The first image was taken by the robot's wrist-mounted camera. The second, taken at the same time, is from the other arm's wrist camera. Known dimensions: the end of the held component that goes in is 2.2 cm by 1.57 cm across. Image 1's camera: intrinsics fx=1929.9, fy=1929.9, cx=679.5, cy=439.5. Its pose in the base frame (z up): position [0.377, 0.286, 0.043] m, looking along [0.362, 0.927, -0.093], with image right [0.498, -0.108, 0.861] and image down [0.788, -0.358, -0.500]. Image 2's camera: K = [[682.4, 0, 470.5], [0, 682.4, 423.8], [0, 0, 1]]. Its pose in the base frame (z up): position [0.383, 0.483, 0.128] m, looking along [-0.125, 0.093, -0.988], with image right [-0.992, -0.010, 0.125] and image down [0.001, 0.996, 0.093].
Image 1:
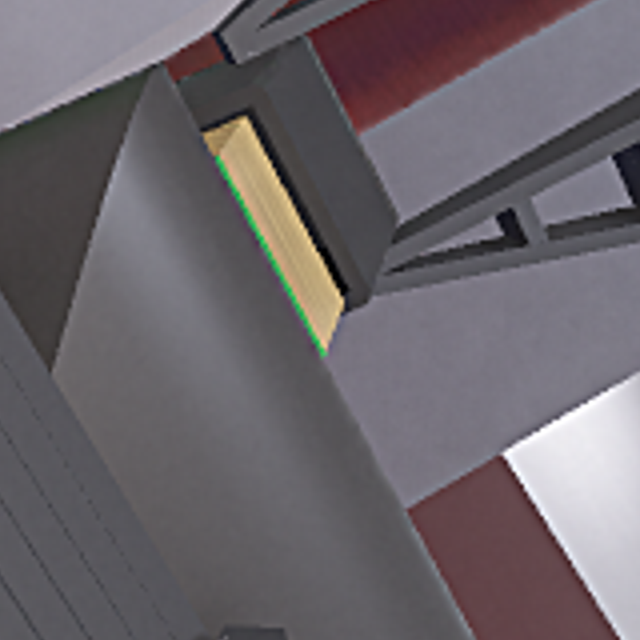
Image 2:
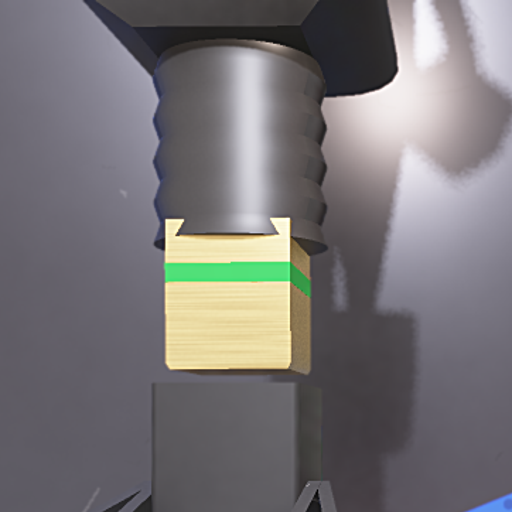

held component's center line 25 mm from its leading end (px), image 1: (180, 321)
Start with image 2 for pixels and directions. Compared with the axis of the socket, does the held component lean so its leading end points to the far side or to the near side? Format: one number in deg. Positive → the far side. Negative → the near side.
0
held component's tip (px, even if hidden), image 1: (230, 236)
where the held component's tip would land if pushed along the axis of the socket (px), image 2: (242, 386)
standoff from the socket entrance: 3 mm
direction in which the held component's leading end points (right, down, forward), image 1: [-0.02, -0.41, 0.91]
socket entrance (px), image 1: (235, 229)
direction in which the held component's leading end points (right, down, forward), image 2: [0.01, 1.00, -0.01]
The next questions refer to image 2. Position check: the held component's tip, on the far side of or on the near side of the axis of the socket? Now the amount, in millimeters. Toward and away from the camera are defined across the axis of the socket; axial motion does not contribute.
0 mm
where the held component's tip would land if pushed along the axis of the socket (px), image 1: (235, 228)
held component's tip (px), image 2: (242, 372)
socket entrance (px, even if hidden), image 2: (242, 386)
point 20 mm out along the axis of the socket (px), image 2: (242, 280)
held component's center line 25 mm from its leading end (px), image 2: (242, 239)
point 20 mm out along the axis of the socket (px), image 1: (195, 293)
